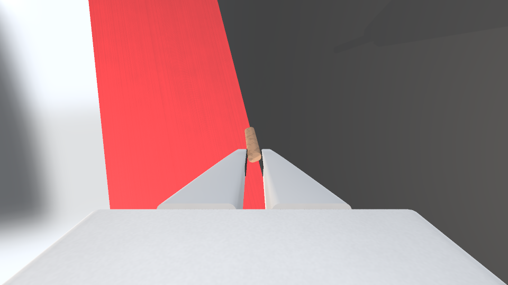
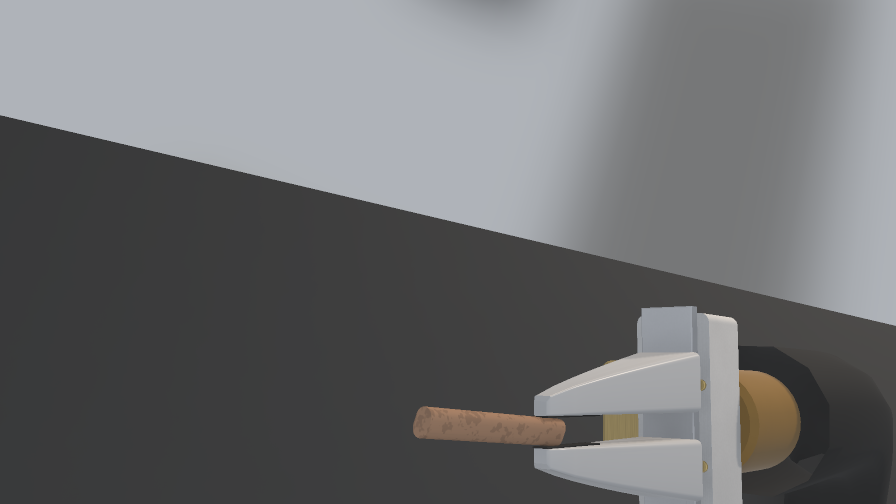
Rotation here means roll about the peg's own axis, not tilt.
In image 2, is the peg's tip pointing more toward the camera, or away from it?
Toward
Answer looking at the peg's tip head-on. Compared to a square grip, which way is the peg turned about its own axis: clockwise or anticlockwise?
Clockwise
